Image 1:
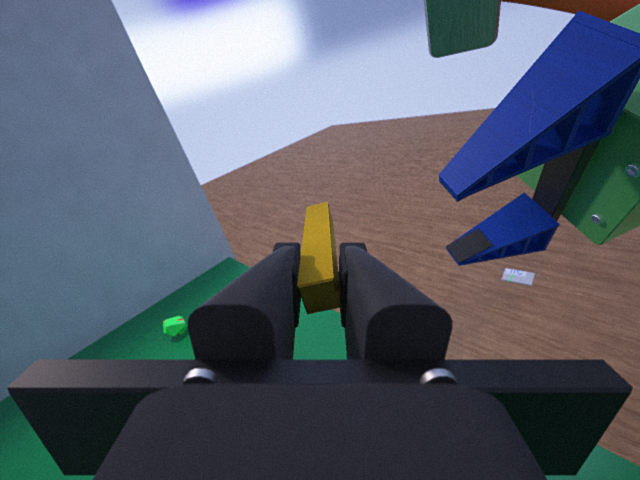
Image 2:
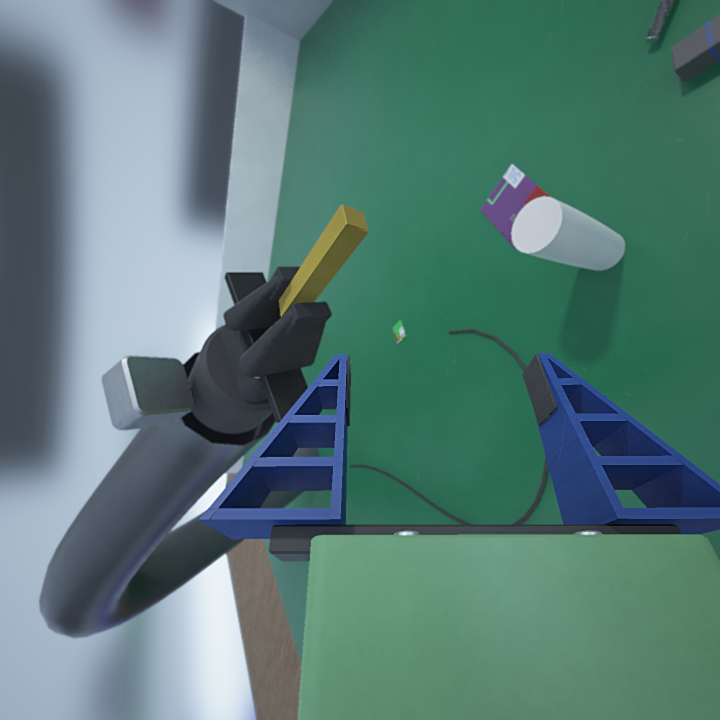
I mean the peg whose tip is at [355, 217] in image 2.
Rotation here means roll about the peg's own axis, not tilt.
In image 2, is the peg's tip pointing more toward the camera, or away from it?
Toward

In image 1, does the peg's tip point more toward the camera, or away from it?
Away

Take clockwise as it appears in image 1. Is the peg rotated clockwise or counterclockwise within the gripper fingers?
Counterclockwise
